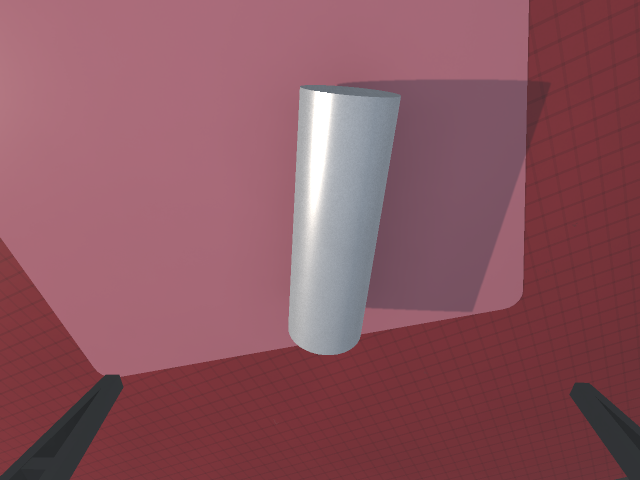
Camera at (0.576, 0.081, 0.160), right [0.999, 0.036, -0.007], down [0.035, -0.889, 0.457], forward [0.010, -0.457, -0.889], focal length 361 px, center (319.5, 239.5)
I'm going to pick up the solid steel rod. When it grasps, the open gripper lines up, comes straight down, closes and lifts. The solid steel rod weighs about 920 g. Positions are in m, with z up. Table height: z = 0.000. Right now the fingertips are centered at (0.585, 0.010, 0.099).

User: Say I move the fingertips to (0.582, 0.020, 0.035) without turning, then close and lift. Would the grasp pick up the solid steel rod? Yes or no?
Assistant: No

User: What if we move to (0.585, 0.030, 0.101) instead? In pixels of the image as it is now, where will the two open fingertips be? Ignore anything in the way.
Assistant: (96, 321) and (611, 329)

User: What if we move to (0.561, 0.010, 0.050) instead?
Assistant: (122, 270) and (424, 276)
